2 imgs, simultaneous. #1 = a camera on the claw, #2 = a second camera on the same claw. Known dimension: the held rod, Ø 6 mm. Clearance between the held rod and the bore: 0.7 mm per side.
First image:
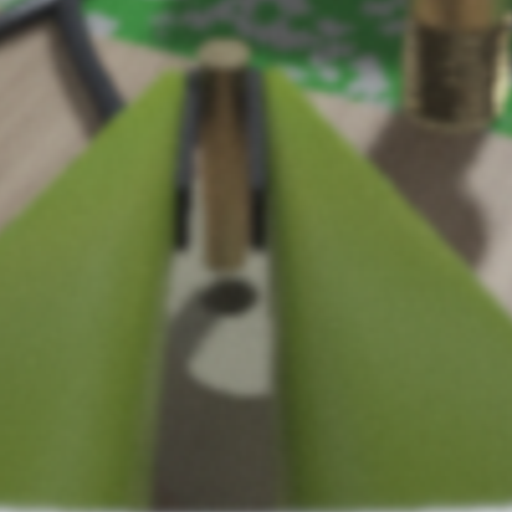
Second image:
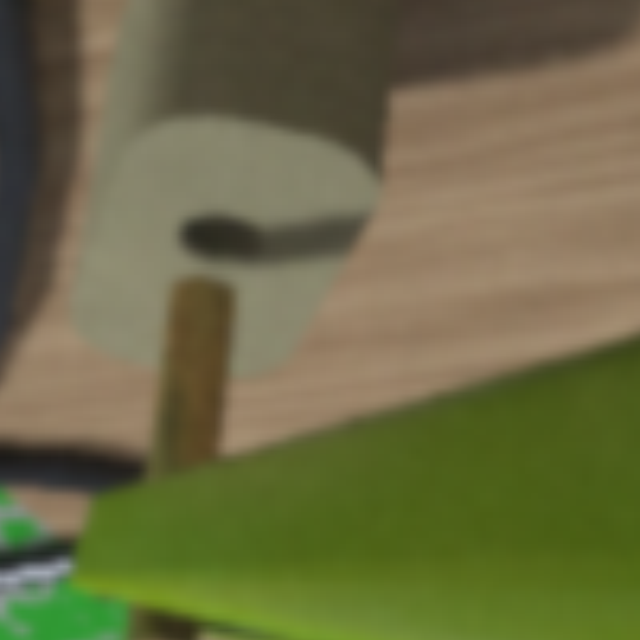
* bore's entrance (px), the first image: (229, 295)
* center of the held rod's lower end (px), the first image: (224, 259)
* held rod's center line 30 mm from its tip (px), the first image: (223, 76)
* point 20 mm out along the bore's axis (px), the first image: (230, 178)
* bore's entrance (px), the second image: (224, 240)
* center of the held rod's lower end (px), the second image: (203, 293)
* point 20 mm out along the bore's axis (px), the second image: (195, 451)
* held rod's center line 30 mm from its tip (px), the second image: (165, 618)
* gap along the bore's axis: 4 mm
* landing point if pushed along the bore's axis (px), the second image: (209, 255)
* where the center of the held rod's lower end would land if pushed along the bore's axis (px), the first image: (224, 281)

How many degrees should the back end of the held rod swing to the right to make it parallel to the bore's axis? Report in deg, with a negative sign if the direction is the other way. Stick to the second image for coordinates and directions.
-1

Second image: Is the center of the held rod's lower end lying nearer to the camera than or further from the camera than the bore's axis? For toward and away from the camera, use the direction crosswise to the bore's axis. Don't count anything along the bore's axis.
further
